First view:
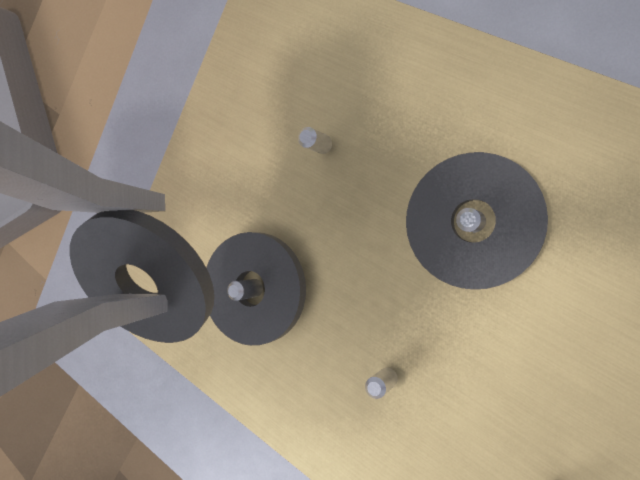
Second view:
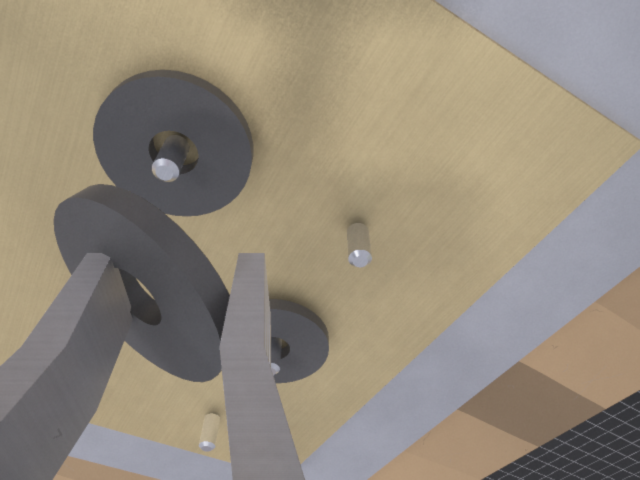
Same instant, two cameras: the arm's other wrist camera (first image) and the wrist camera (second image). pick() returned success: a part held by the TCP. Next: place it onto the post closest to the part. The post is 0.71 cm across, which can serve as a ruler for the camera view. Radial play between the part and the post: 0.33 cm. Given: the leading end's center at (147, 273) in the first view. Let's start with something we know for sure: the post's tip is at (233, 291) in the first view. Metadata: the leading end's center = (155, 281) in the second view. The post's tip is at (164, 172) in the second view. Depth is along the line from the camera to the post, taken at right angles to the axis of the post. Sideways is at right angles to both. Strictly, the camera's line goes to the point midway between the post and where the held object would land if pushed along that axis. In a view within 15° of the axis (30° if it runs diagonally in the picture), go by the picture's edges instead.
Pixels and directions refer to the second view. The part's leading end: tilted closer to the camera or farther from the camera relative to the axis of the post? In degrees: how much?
closer, 18°
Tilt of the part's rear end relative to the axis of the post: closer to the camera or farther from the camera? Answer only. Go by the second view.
farther
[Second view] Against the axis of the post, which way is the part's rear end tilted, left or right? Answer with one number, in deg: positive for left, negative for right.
27
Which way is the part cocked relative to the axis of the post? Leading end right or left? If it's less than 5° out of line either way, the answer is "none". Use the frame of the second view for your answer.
right
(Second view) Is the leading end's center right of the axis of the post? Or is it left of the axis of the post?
right
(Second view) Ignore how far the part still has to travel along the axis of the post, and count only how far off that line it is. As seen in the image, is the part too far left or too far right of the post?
Too far right
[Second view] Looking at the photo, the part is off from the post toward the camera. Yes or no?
Yes
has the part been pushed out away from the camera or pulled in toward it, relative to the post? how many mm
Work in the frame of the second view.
pulled in toward the camera, 4.6 mm
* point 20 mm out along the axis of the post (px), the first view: (198, 296)
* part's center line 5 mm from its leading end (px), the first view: (136, 284)
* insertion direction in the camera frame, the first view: [0.41, 0.00, 0.91]
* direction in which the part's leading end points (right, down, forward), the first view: [0.32, -0.53, 0.78]
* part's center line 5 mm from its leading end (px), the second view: (135, 296)
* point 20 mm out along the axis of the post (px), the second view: (143, 217)
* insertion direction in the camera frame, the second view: [0.00, -0.62, 0.78]
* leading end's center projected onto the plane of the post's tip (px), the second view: (197, 171)
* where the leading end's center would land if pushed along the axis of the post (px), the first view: (231, 267)
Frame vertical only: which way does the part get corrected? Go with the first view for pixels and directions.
Toward the bottom
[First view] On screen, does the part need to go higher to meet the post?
No
